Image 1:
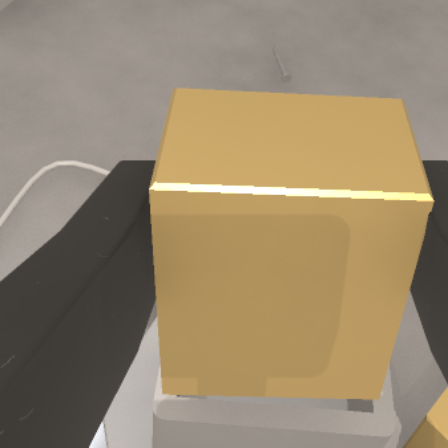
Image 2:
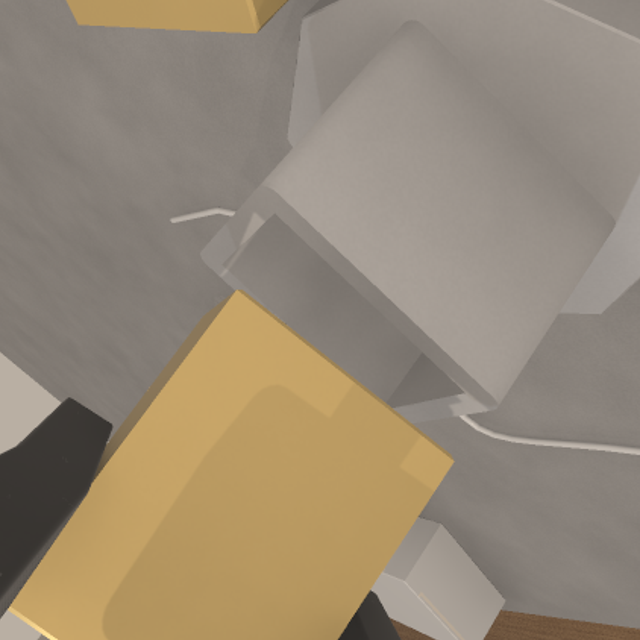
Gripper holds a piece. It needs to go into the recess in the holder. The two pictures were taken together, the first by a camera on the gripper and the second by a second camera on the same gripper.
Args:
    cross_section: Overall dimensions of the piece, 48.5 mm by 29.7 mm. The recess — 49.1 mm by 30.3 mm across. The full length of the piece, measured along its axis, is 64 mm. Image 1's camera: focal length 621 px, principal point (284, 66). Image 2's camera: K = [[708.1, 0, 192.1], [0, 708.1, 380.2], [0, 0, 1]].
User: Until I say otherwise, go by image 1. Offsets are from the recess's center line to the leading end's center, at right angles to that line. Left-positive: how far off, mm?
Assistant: 1.9 mm
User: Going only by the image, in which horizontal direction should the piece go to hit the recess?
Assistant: Rightward
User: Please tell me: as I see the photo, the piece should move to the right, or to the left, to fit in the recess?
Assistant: To the right
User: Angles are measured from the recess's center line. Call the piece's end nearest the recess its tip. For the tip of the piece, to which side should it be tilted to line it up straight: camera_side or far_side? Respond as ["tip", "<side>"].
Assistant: ["tip", "far_side"]
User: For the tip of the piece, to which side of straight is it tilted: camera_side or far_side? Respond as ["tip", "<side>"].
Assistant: ["tip", "camera_side"]
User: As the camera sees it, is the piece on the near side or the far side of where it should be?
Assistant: the near side
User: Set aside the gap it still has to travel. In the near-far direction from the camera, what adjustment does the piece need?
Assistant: Move it farther from the camera.
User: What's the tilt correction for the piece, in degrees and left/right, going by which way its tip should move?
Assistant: 6° left
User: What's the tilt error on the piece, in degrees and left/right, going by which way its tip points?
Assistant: 6° right
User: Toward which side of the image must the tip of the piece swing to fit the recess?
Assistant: Left
